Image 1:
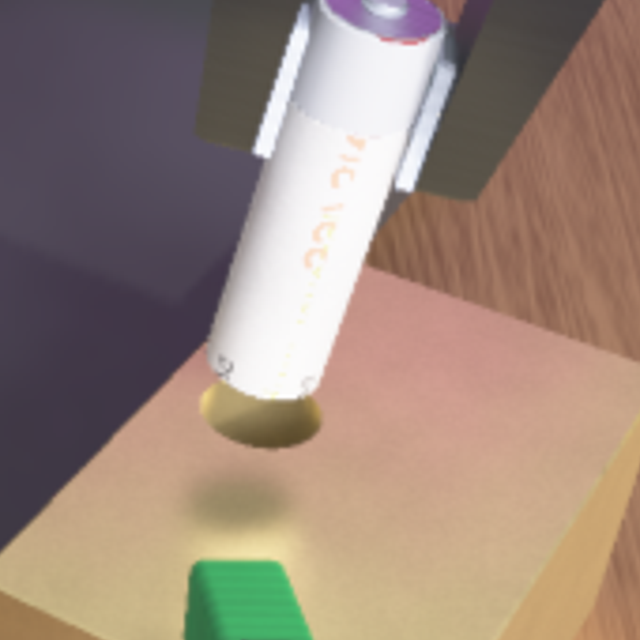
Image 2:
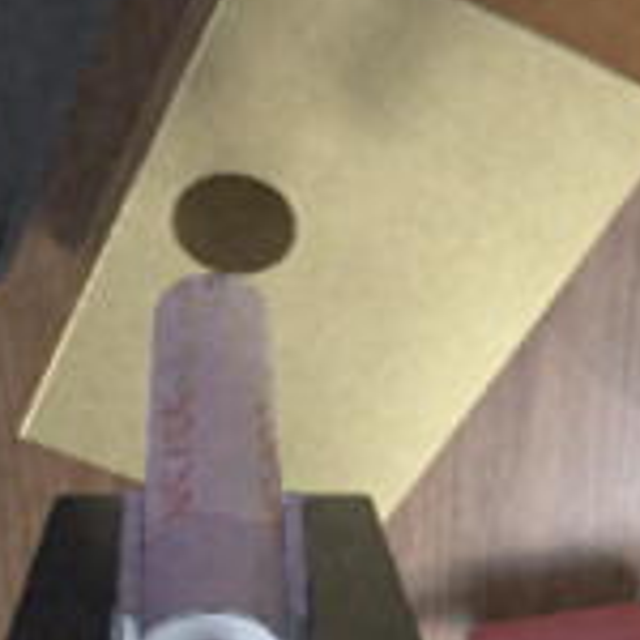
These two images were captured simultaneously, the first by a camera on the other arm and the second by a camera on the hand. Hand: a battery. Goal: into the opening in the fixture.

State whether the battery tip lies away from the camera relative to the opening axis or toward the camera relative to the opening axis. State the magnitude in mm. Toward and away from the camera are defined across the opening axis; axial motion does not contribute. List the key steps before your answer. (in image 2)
Image 2: leading end at [213, 317], opening at [233, 225]
Image 1: leading end at [262, 365], opening at [261, 411]
Let g be the gap along the axis, d the offset away from image 2's camera, and s the offset to the right in image 2
s ≈ -0.3 mm
In image 2 it looks 11.2 mm out along the axis: 0.59 g + 0.81 d = 11.2
In image 1 it looks 5.7 mm out along the axis: 0.8 g - 0.6 d - 0.06 s = 5.7
Solving: g = 11.3 mm, d = 5.6 mm
Final answer: away, 5.6 mm
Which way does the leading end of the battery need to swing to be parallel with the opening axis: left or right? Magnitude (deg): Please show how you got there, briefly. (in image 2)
Leading end at [213, 317]
30 mm back along its center line: [213, 502]
If it were straight, that would be at [178, 501]
The difference has a component of 35.0 px right
At about 9.64 px/mm, that's 35.0 / 9.64 = 3.6 mm
Its back end leans asin(3.6 / 30) = 7° that way, so its leading end points left
Final answer: right, 7°
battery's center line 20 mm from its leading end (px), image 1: [306, 233]
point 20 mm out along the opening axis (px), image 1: [284, 283]
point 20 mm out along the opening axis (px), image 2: [213, 329]
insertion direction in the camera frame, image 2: [0.12, -0.69, 0.72]
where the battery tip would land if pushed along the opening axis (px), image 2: [224, 260]
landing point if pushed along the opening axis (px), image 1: [249, 436]
